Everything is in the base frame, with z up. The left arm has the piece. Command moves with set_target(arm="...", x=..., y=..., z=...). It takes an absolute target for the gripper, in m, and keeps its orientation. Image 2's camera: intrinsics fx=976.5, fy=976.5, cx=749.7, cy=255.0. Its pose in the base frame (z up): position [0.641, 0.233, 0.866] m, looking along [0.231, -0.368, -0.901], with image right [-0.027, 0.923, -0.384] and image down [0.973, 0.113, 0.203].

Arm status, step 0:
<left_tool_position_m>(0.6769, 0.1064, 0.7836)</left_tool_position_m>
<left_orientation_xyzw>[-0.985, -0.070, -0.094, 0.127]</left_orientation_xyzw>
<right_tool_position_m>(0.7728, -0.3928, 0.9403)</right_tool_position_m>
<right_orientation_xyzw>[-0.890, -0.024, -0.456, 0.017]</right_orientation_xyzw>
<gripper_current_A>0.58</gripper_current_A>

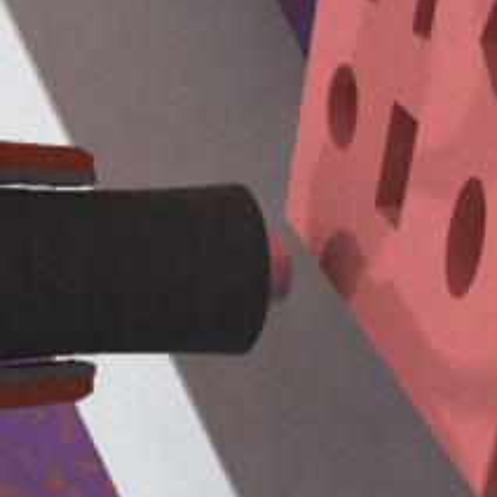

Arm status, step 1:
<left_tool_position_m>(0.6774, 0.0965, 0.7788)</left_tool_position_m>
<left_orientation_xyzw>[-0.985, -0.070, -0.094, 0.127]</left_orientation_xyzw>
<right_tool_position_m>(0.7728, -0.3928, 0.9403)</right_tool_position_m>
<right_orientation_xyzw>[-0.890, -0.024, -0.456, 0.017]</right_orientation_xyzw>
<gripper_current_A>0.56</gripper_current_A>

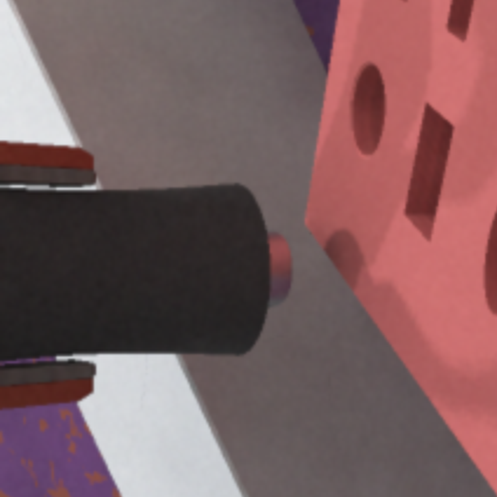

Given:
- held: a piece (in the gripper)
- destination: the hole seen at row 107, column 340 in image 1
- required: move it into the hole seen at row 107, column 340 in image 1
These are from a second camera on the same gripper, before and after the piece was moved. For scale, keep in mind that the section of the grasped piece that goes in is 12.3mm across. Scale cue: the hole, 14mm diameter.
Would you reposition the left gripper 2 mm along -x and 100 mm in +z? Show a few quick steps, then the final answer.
Now at (0.6774, 0.0965, 0.7788)
Move by (-0.0020, 0.0000, 0.1000)
x: 0.6774 - 0.0020 = 0.6754
y: 0.0965 + 0.0000 = 0.0965
z: 0.7788 + 0.1000 = 0.8788
Final answer: set_target(arm="left", x=0.6754, y=0.0965, z=0.8788)
